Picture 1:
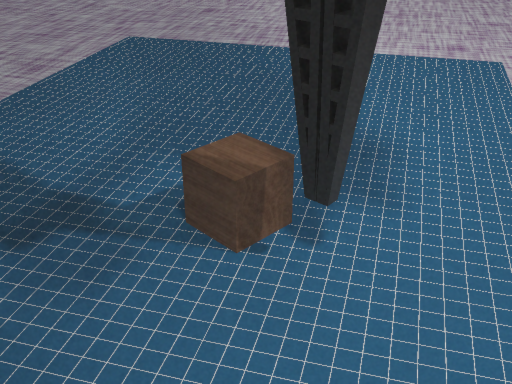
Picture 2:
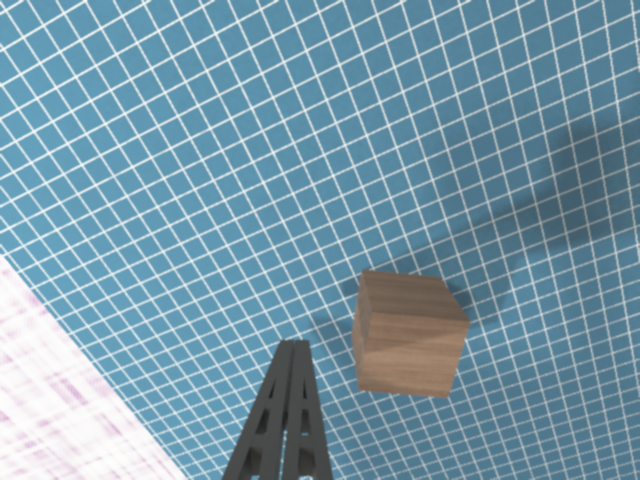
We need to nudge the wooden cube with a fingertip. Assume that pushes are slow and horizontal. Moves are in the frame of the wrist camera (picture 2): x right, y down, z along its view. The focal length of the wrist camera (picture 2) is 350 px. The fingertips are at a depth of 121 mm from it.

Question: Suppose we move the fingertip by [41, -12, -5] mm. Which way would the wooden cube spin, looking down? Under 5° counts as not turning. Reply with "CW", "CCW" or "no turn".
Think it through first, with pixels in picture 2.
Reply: The push goes from [294, 347] to [418, 315].
In picture 2, it goes mostly right.
The center of mass is at [401, 329]. Projected to the push's height, it's at [408, 346].
The push's line passes above the center of mass.
Pushing right, above the center of mass, turns it clockwise.
Answer: CW

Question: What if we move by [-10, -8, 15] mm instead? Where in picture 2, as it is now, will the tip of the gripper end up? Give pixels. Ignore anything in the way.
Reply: [272, 313]

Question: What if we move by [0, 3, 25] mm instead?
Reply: [299, 335]
